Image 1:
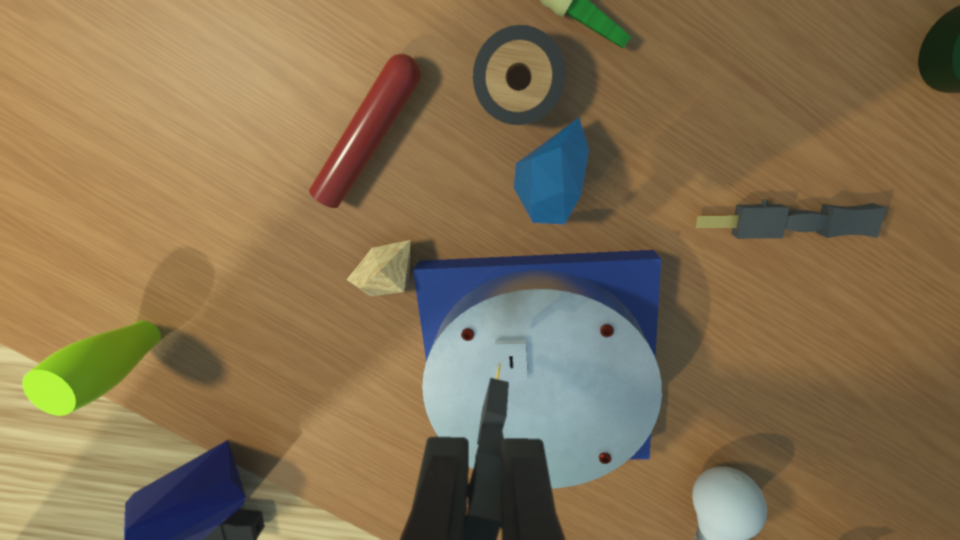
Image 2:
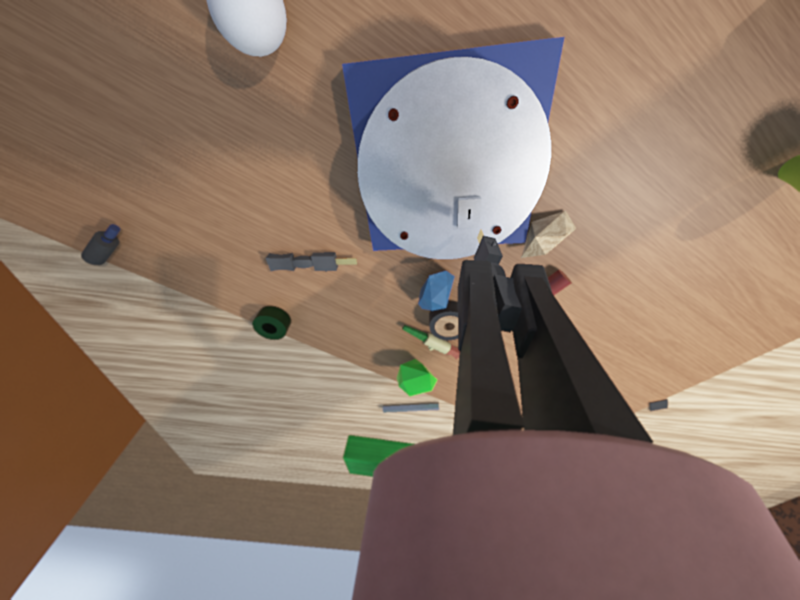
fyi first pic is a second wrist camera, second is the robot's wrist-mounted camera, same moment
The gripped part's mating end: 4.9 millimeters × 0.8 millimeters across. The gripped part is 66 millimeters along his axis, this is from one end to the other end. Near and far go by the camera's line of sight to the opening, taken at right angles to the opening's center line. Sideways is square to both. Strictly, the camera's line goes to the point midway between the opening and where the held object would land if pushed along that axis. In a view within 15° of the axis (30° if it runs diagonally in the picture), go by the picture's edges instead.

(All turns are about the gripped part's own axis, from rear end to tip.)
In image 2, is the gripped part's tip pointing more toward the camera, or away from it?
away

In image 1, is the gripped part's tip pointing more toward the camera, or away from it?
away
